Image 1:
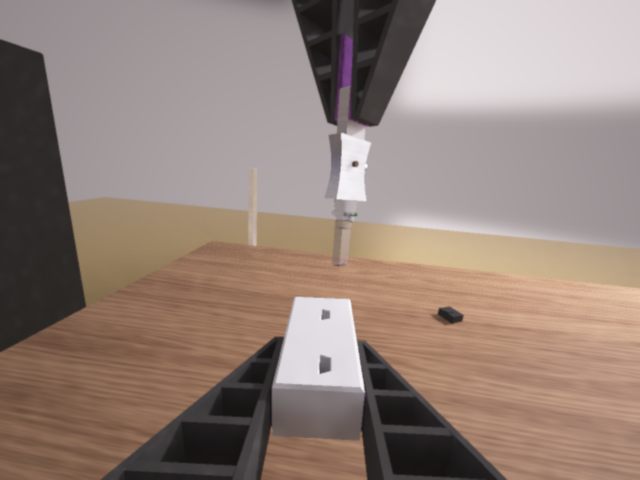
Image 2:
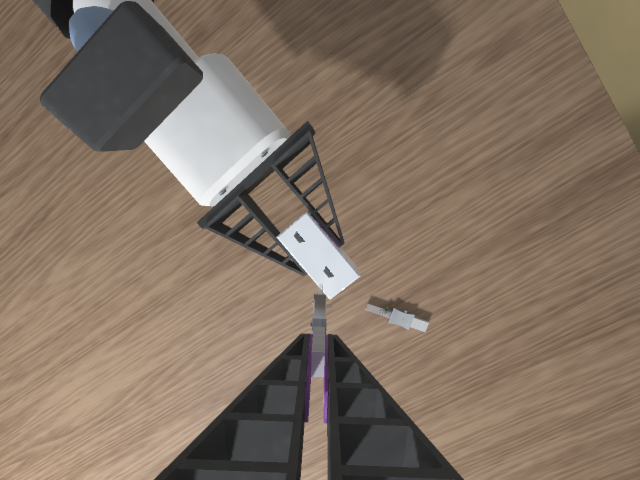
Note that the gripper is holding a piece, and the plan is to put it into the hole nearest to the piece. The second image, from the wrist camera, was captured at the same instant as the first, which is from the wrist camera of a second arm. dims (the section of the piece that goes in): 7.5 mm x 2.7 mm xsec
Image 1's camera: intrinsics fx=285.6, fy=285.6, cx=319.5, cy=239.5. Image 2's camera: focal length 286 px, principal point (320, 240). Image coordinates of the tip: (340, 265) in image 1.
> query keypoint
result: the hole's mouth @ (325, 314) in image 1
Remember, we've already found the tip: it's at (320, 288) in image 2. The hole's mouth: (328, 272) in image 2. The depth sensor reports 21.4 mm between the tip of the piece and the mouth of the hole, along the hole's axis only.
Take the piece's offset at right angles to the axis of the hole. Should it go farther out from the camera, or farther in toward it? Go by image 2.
Farther in toward the camera, 4.4 mm.
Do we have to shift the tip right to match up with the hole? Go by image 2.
yes
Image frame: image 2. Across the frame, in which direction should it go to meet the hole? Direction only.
right
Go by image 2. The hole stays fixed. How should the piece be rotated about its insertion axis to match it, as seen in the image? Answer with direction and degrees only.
counterclockwise 42 degrees
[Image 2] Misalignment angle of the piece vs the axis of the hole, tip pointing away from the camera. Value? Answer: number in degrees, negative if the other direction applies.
-6
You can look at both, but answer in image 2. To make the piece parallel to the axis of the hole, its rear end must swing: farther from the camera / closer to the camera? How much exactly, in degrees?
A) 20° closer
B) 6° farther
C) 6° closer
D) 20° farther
C
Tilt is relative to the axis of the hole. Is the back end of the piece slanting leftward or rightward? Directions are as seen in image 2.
It slants rightward.
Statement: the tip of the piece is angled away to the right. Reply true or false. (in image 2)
false
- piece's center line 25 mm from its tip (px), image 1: (345, 200)
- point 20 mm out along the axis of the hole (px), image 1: (327, 268)
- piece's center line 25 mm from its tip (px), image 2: (319, 310)
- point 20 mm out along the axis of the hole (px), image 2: (326, 281)
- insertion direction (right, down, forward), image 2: [0.08, -0.15, 0.99]
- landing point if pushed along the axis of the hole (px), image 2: (322, 278)
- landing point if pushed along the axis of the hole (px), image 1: (337, 314)
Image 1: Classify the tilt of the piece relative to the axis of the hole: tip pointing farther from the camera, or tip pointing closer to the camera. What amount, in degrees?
7° closer
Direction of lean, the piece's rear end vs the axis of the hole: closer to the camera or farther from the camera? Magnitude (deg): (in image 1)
7° farther
